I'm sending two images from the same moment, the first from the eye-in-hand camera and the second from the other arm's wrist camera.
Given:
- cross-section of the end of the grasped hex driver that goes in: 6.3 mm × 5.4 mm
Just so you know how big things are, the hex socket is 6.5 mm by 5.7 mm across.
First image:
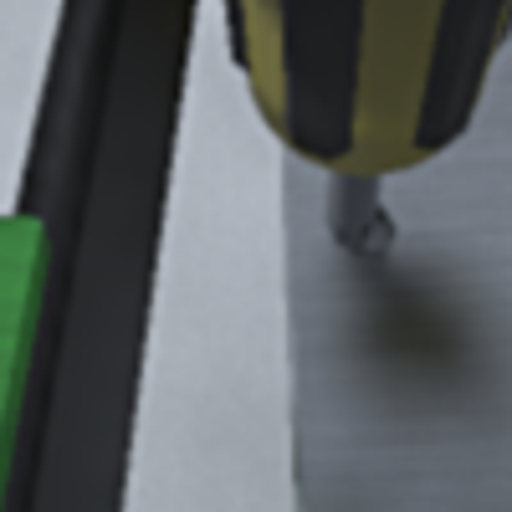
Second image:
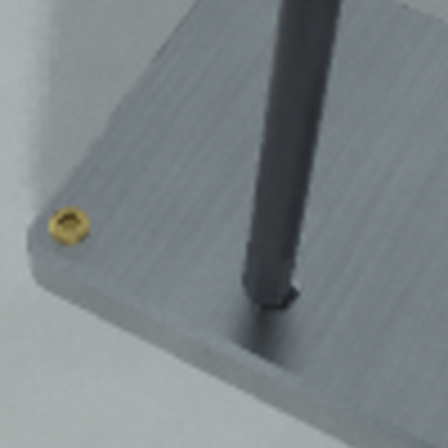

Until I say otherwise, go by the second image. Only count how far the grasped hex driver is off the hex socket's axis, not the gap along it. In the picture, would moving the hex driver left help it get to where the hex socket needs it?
No
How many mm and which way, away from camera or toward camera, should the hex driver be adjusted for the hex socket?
2 mm away from the camera.
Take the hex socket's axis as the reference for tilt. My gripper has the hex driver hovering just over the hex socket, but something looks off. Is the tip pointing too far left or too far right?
Too far left.
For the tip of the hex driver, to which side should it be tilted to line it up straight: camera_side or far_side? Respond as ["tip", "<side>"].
["tip", "far_side"]
